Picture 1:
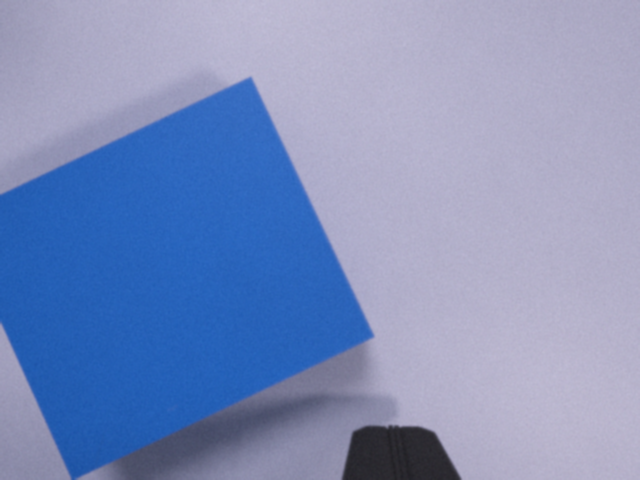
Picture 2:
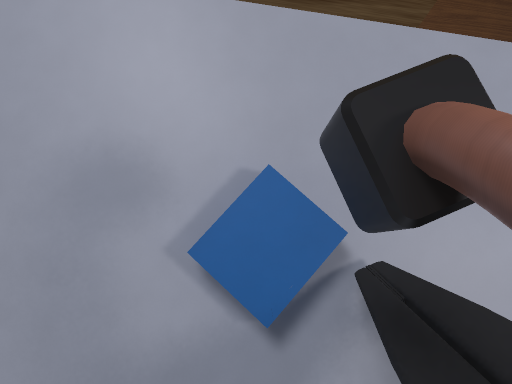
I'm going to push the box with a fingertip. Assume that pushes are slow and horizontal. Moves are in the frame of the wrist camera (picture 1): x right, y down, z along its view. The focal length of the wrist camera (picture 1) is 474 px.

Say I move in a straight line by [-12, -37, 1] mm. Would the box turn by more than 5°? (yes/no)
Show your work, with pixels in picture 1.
The push goes from [392, 432] to [336, 260].
In picture 1, it goes mostly up.
The center of mass is at [179, 274].
The push's line passes right of the center of mass.
Pushing up, right of the center of mass, turns it counterclockwise.
Answer: yes
